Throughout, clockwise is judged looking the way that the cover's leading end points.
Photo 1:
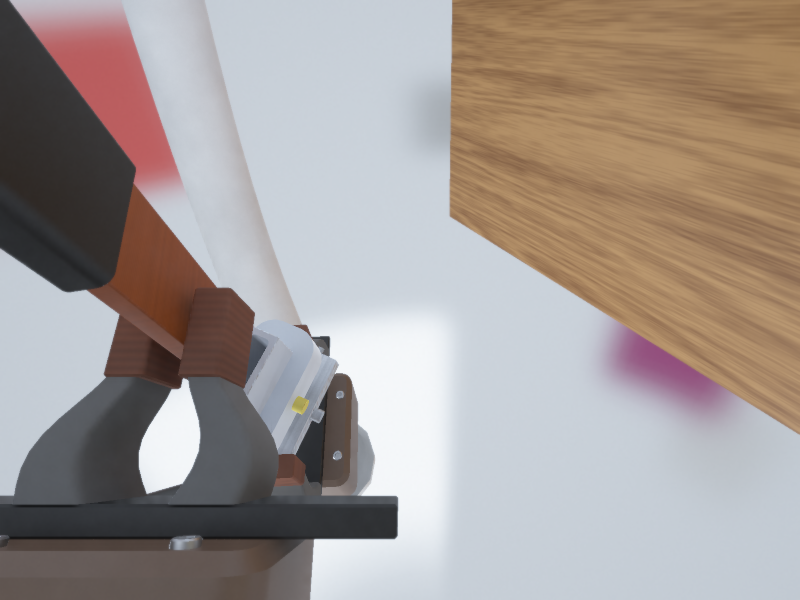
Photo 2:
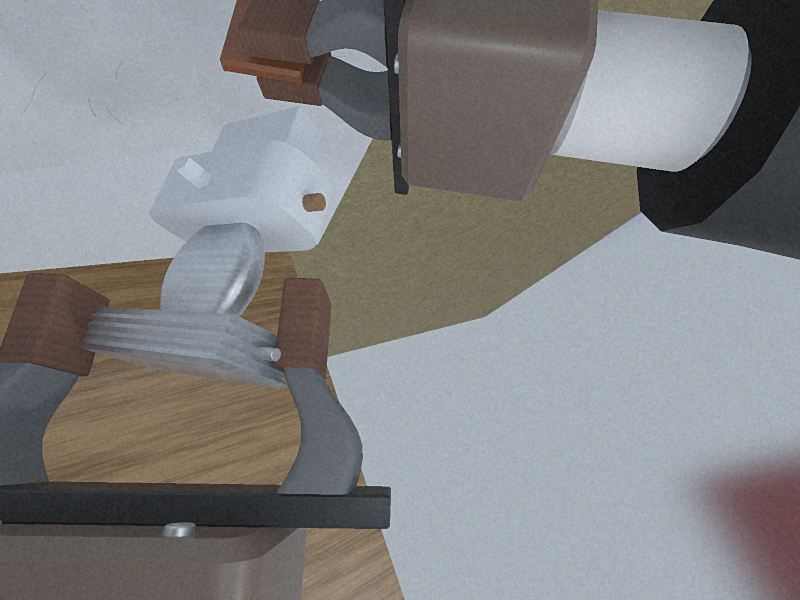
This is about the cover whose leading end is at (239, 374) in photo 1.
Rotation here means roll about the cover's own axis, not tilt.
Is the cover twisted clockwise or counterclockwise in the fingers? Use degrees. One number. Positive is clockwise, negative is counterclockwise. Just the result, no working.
-25
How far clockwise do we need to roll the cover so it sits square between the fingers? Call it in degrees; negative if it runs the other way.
25
